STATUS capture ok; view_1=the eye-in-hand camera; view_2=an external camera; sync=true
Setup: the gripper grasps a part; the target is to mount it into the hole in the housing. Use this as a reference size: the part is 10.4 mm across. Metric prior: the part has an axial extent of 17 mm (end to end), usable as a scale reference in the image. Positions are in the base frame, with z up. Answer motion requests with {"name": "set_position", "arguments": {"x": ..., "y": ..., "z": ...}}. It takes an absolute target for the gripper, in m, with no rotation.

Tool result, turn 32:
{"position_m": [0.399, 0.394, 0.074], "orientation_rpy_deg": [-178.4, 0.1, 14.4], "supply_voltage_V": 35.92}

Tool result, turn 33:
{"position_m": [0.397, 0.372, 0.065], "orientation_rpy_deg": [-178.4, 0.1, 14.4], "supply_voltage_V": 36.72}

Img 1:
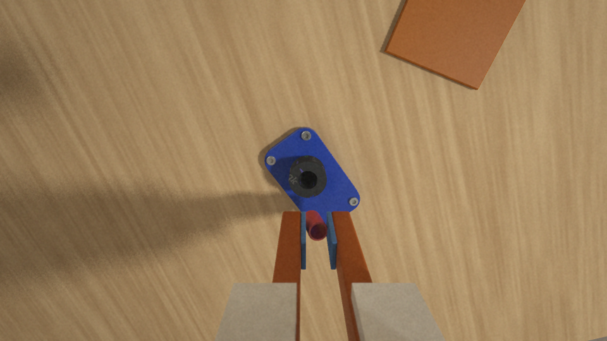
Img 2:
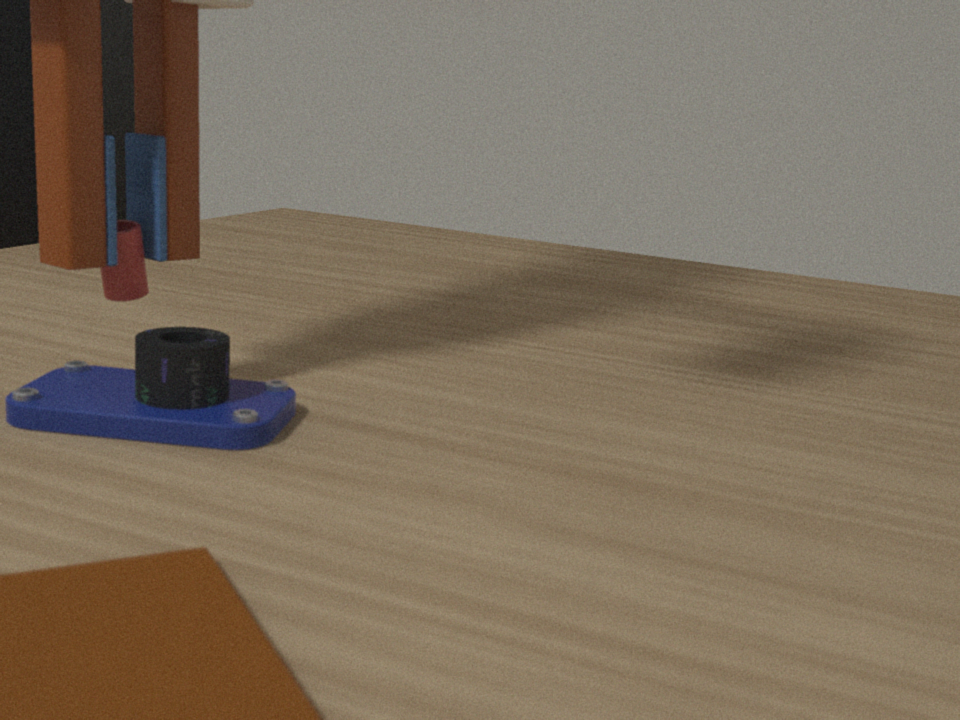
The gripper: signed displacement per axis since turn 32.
[-0.002, -0.022, -0.009]

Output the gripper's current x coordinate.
0.397 m
